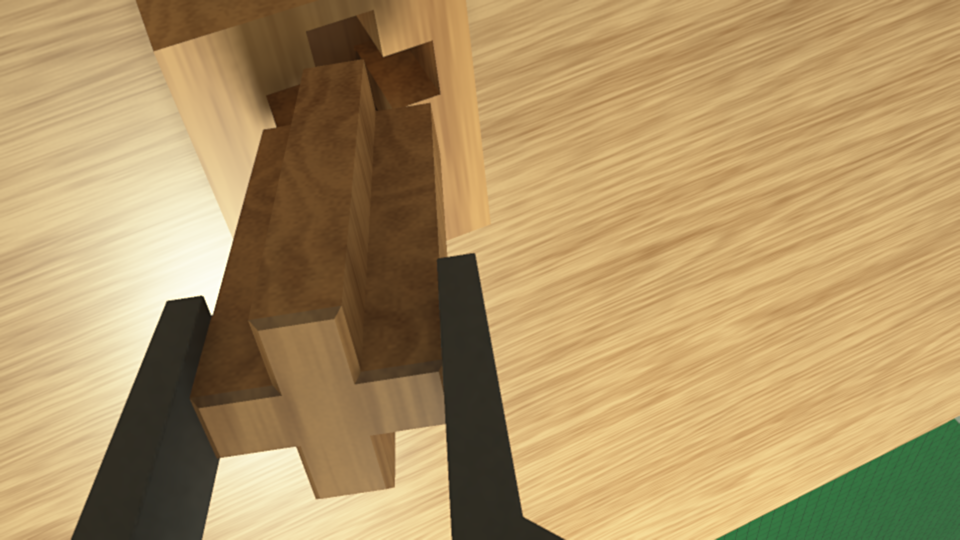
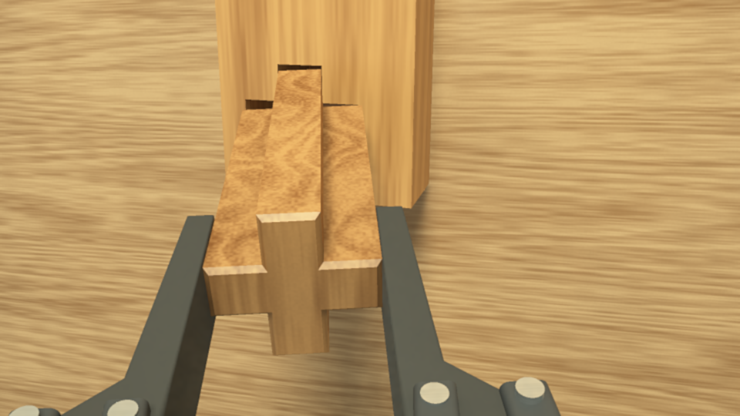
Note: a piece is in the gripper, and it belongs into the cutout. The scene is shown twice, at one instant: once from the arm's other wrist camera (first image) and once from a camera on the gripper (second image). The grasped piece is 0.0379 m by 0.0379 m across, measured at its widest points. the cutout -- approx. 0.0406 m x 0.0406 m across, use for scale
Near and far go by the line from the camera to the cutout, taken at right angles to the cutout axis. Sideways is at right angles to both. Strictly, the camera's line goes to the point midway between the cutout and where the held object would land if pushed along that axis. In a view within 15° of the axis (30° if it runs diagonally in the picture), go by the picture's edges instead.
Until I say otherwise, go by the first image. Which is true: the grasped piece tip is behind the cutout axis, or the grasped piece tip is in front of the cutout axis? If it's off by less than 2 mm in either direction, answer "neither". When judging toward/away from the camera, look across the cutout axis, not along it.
neither
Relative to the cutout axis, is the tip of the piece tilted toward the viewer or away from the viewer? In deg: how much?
Away, 17.1°
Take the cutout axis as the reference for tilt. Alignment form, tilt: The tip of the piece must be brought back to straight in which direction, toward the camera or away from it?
The tip must be brought back 17.1° toward the camera.
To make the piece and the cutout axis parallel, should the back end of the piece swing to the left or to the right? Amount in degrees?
Right, 14.9°
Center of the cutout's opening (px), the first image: [357, 94]
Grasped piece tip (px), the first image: [353, 139]
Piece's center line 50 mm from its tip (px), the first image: [341, 266]
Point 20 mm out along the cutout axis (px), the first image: [386, 144]
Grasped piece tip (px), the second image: [303, 125]
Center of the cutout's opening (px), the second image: [300, 124]
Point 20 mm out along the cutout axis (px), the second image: [278, 136]
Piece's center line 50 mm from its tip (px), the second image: [299, 202]
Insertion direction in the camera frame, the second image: [0.26, -0.29, 0.92]
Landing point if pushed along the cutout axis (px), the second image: [316, 118]
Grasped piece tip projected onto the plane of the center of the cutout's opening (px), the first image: [337, 110]
